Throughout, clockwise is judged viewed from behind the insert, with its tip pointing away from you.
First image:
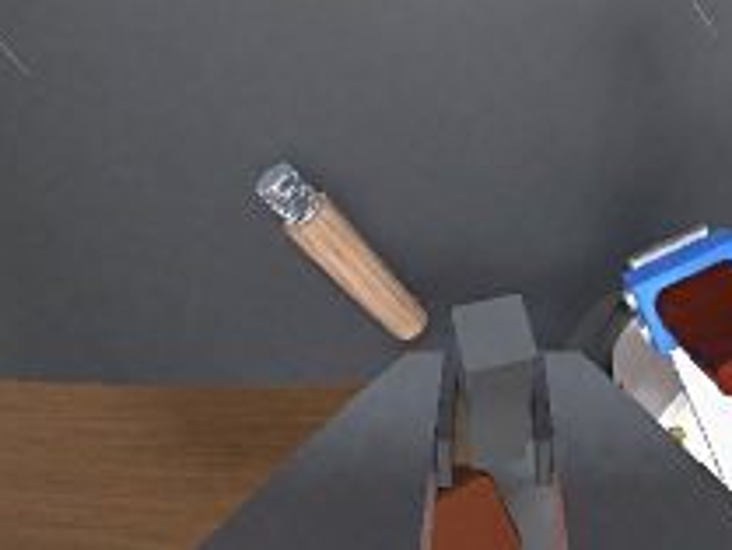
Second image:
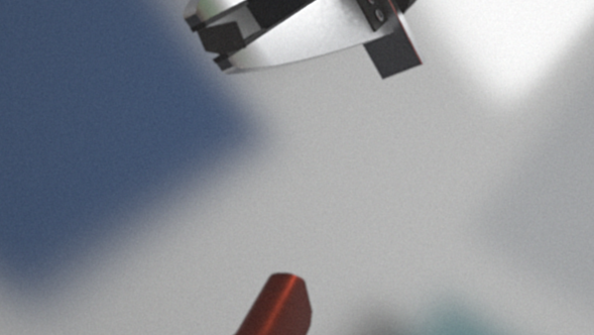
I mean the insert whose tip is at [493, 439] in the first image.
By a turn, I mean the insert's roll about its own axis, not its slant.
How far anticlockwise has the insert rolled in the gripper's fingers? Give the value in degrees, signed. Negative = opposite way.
13.5
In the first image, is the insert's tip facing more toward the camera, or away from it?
away
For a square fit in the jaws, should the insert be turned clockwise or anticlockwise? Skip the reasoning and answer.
clockwise
